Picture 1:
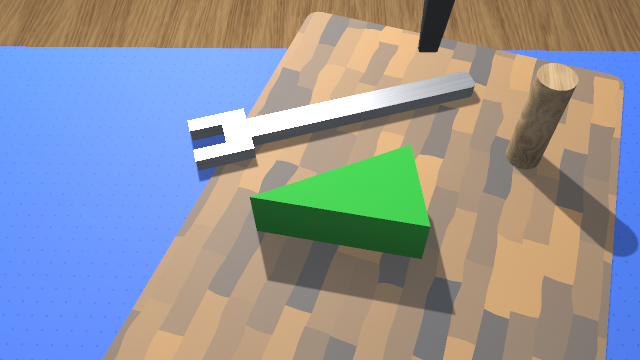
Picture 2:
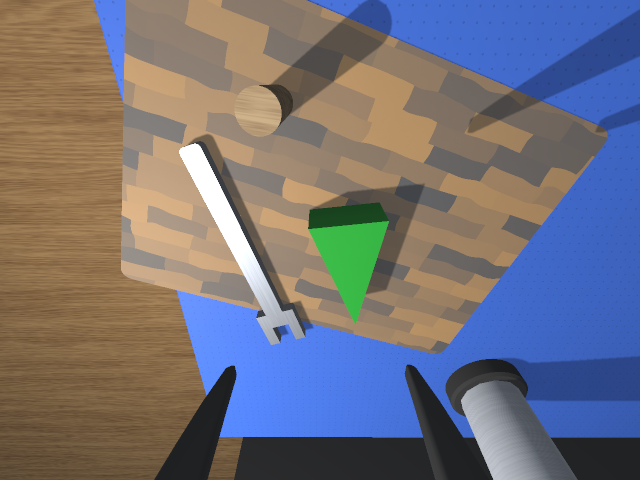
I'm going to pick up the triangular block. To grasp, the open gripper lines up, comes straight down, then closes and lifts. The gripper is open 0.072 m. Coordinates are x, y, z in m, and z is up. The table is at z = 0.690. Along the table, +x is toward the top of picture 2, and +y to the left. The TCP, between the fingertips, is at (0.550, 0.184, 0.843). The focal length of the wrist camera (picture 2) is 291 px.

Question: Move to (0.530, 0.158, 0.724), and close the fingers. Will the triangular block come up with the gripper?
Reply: Yes

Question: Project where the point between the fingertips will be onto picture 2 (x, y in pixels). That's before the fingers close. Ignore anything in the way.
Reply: (351, 258)

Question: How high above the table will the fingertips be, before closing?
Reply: 0.034 m

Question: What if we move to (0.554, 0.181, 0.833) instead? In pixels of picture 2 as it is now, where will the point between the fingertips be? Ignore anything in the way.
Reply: (327, 343)

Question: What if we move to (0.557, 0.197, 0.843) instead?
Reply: (290, 358)
